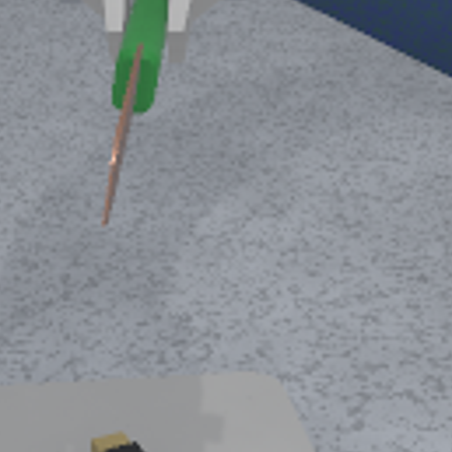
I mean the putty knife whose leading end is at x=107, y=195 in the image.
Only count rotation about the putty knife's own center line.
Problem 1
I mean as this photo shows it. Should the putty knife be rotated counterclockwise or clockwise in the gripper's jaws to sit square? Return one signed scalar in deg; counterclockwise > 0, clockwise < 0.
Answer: 7
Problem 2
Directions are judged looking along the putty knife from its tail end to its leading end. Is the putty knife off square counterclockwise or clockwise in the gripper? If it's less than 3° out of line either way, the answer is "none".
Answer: counterclockwise
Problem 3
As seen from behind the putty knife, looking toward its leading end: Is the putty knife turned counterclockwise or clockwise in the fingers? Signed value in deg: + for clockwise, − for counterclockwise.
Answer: -7
